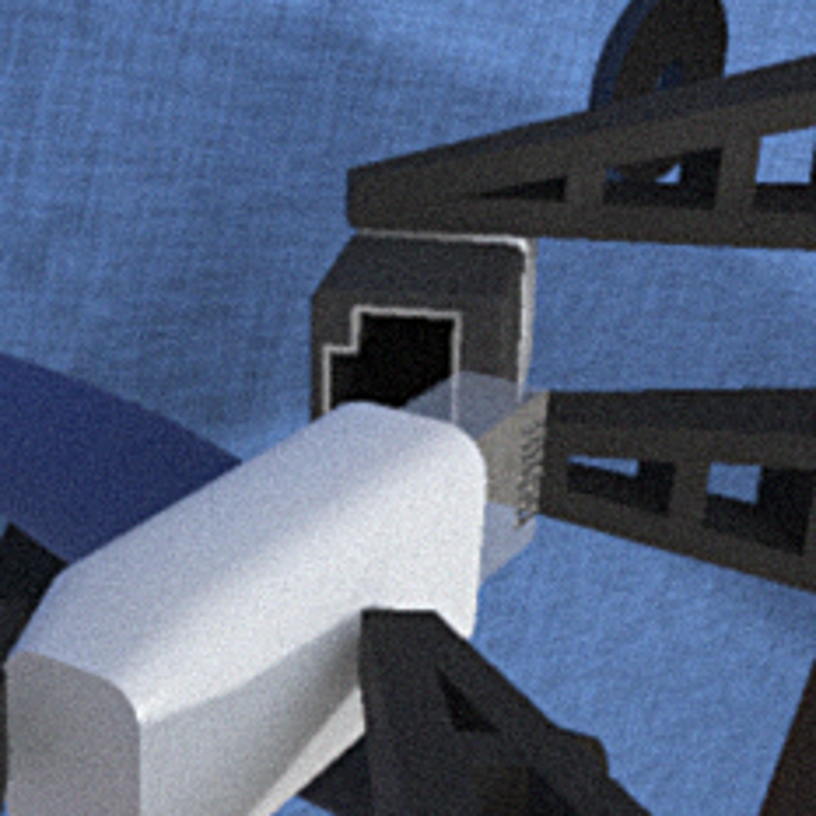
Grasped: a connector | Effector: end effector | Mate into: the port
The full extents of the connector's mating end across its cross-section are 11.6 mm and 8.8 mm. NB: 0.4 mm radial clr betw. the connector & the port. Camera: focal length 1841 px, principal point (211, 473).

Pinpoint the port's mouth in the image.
(404, 391)
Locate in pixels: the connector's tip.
(500, 453)
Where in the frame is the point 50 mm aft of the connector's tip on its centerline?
(78, 762)
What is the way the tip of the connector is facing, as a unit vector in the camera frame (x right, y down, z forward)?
[0.55, -0.33, 0.77]
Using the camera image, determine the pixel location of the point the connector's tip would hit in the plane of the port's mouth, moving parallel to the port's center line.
(511, 411)
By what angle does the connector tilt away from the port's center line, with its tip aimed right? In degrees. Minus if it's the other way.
19
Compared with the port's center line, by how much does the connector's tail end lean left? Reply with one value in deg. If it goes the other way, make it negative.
19
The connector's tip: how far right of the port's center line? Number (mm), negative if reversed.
8.3
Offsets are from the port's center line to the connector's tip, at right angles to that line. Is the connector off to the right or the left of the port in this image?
The right
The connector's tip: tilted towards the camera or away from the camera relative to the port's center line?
towards
